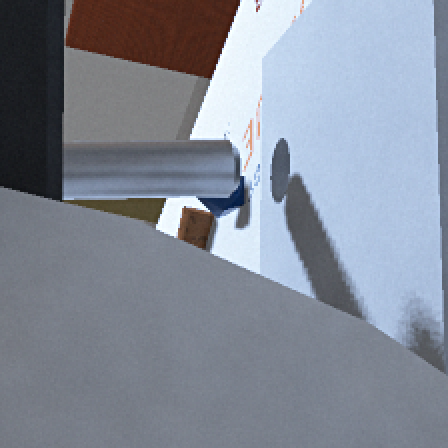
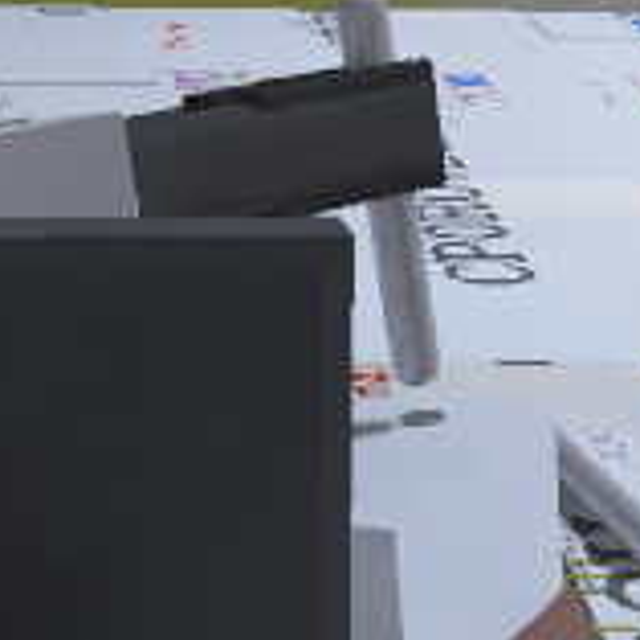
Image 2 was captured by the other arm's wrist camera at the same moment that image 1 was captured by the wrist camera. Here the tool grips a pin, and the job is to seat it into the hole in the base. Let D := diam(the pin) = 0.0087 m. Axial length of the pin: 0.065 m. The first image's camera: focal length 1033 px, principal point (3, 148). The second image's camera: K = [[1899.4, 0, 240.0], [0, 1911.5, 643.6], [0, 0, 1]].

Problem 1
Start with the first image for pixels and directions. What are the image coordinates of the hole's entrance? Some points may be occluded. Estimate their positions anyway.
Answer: (279, 170)
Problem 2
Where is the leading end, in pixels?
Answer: (236, 167)
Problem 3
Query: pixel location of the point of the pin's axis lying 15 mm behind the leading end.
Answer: (136, 169)
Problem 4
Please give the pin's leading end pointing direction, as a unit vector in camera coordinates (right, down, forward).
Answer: [1.00, -0.02, 0.03]
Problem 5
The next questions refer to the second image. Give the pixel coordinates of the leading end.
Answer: (419, 382)
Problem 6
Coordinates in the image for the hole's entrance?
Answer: (419, 418)
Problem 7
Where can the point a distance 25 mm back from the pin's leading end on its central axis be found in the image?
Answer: (397, 239)
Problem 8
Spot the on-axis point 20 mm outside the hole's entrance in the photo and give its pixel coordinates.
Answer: (410, 306)
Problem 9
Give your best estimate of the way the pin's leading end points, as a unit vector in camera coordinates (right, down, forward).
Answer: [0.18, 0.93, 0.33]
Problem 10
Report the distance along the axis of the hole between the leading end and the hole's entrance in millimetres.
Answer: 6 mm
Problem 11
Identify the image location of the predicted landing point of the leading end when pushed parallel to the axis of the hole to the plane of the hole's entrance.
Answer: (422, 417)
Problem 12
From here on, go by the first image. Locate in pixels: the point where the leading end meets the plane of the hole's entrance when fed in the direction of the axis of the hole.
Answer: (278, 170)
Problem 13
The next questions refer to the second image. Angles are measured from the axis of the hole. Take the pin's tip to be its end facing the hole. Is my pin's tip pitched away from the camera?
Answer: No.
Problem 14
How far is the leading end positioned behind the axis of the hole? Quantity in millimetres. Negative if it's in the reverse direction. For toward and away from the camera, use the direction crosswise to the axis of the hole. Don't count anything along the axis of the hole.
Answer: 1
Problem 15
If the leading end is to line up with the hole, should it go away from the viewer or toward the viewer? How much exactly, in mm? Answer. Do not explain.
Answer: 1 mm toward
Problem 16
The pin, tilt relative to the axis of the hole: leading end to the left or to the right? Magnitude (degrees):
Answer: 4° right
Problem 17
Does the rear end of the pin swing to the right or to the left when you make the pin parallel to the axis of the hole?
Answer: Right
